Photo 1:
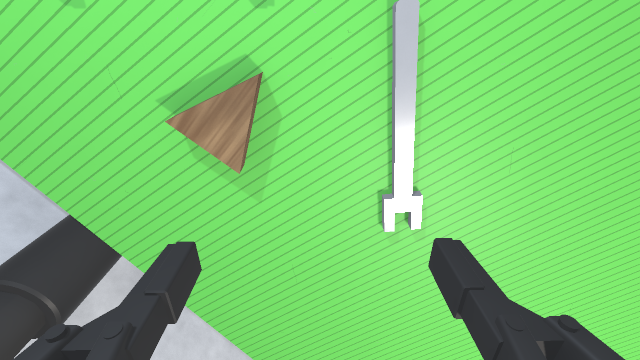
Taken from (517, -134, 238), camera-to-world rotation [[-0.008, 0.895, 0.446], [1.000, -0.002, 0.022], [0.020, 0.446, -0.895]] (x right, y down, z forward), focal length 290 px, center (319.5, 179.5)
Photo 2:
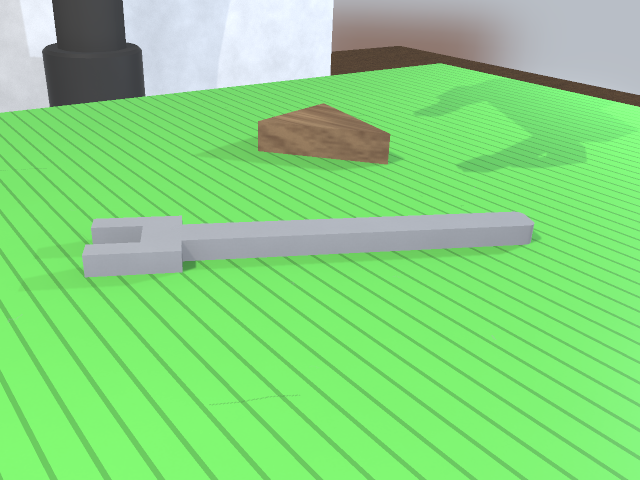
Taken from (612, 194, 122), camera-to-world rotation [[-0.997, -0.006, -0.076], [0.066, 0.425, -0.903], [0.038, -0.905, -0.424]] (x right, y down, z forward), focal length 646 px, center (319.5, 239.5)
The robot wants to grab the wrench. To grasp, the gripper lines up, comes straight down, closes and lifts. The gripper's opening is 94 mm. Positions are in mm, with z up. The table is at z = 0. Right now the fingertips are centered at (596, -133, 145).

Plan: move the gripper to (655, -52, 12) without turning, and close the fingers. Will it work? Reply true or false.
false
